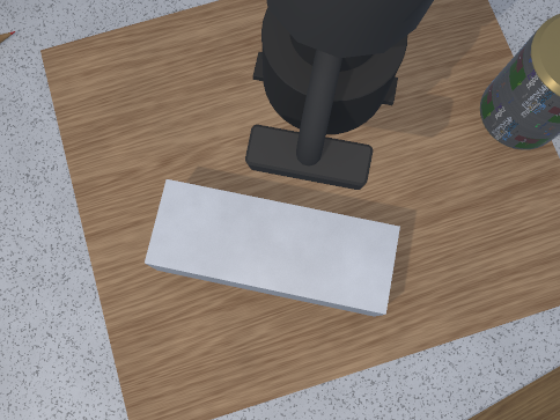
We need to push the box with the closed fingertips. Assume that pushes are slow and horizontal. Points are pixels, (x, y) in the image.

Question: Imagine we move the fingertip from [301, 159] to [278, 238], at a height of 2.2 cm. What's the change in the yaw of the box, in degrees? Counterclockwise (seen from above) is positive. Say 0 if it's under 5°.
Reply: 0
